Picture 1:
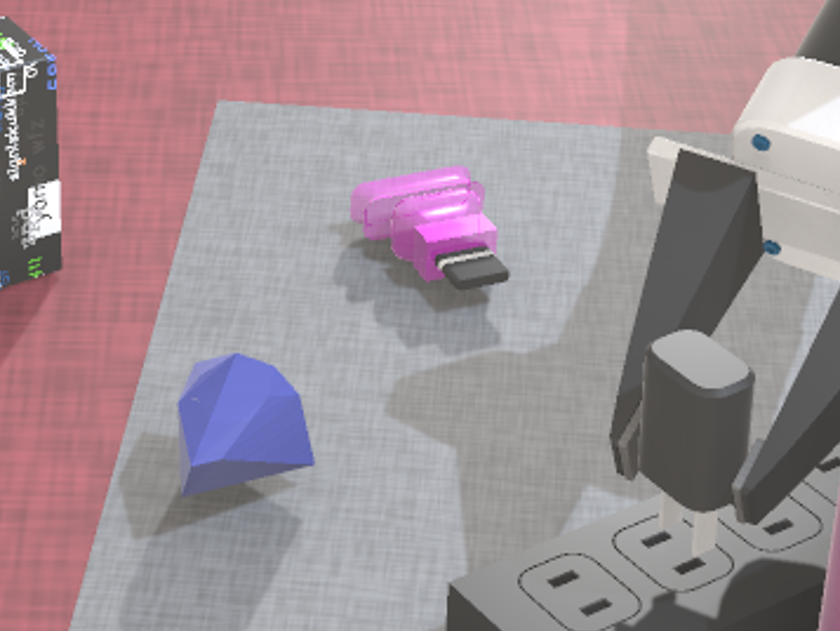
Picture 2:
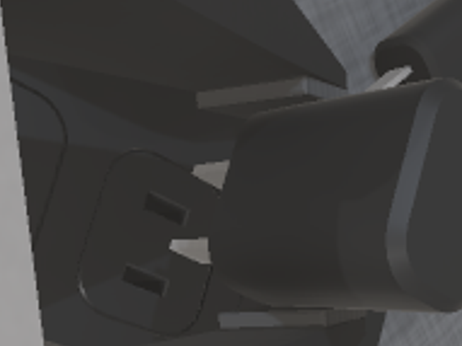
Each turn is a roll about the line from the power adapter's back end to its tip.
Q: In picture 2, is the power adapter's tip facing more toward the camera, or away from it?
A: away
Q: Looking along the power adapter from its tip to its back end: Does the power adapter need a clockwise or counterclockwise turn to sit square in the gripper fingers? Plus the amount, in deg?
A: clockwise, 24.8 degrees
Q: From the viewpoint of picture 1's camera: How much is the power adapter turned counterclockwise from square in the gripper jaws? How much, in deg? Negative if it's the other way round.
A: -24.8
